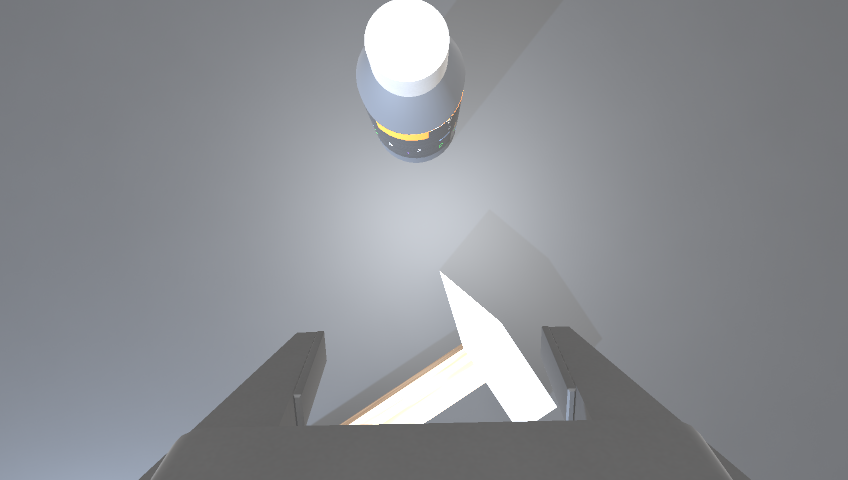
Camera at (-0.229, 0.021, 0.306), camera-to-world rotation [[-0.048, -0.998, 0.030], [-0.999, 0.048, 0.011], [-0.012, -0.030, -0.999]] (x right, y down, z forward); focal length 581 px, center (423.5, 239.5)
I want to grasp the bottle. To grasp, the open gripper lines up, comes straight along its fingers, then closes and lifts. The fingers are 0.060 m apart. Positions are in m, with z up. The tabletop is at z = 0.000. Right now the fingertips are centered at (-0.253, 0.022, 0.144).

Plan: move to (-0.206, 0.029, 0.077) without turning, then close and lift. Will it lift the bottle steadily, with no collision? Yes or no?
No
